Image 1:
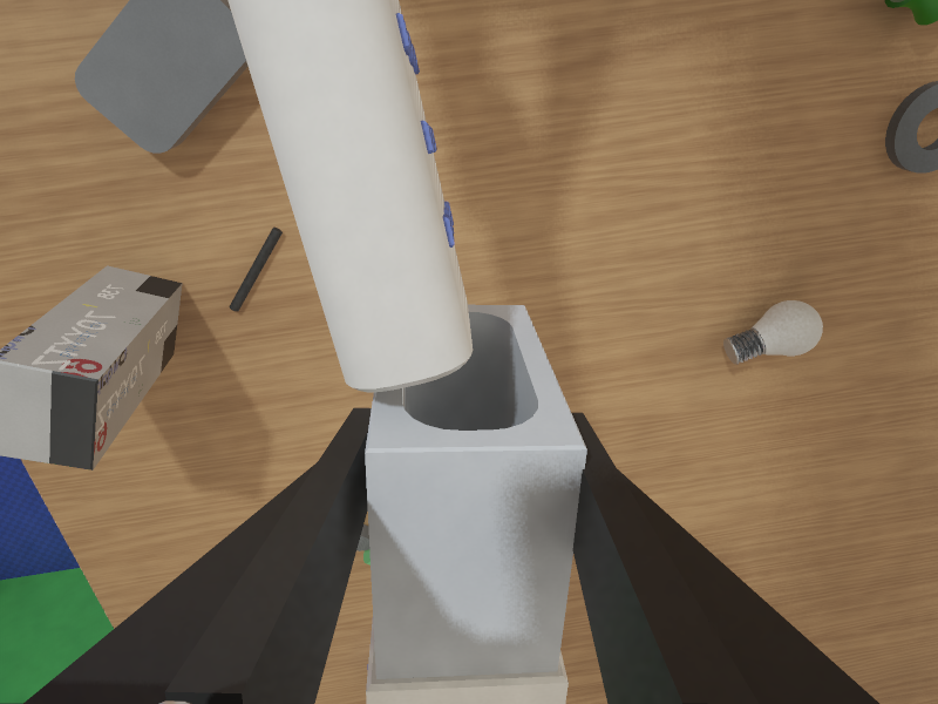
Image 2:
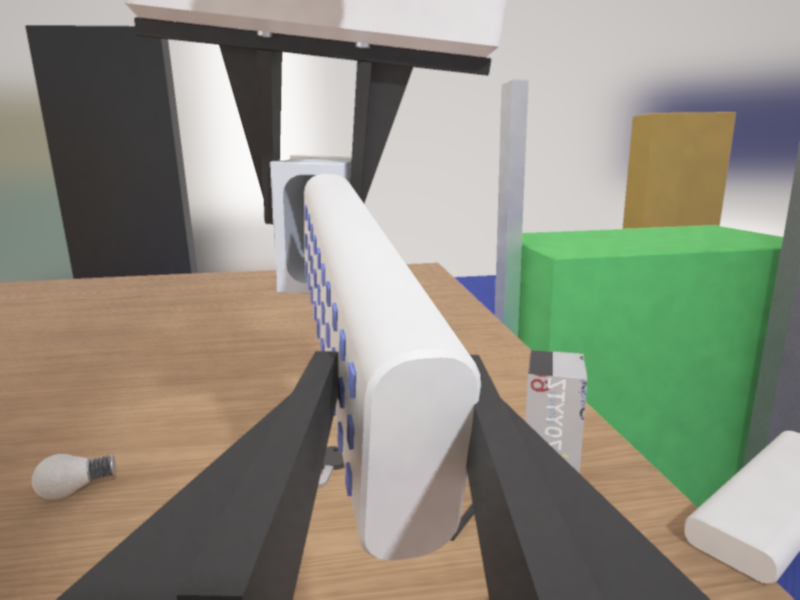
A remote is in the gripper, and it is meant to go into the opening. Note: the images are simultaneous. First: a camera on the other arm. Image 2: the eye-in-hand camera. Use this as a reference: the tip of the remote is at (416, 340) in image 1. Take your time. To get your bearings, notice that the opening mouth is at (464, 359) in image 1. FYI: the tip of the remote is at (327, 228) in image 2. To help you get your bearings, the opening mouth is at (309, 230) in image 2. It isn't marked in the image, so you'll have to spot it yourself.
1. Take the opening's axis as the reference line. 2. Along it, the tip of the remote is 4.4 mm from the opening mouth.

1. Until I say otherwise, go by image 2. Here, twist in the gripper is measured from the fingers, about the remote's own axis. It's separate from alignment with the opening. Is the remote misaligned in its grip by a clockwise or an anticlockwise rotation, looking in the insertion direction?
Clockwise
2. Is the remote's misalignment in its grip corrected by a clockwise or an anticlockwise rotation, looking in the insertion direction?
Anticlockwise
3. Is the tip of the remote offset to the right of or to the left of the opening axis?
right
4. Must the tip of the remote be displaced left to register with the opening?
yes
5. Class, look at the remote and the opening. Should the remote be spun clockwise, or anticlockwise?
anticlockwise
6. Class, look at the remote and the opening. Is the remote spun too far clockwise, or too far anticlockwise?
clockwise
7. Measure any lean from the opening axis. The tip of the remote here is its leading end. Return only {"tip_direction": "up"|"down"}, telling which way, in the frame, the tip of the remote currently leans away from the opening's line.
{"tip_direction": "up"}
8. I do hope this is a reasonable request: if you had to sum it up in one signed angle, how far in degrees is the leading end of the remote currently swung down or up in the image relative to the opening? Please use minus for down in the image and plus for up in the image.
+7°
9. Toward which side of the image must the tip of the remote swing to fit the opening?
Right
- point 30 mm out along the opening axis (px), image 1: (470, 173)
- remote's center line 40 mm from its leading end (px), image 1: (345, 71)
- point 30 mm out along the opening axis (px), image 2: (294, 245)
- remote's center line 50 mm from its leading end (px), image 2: (345, 274)
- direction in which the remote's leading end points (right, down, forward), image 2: [-0.23, -0.40, 0.89]
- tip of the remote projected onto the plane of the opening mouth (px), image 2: (329, 226)
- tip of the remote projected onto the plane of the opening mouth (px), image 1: (416, 364)
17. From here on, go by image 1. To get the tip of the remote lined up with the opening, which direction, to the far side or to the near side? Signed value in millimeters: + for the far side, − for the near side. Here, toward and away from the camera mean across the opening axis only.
+2.2
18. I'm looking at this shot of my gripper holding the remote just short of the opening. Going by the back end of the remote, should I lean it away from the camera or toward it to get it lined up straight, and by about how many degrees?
Toward the camera, 7°
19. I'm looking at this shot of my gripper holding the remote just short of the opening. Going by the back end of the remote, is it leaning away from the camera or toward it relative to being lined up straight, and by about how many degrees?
Away from the camera, 7°
